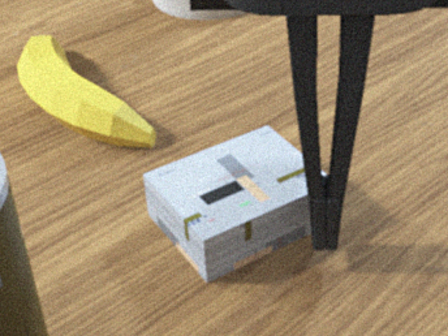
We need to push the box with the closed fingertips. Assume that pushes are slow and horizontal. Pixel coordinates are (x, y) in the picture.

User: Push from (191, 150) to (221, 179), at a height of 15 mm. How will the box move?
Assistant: It slides along with almost no turn.
